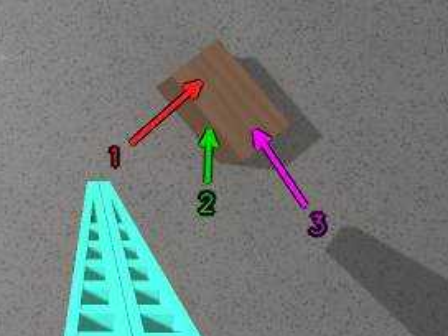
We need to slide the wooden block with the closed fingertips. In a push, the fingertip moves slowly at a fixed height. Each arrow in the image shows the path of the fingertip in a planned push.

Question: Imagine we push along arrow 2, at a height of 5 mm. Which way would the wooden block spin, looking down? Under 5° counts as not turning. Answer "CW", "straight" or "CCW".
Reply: CCW
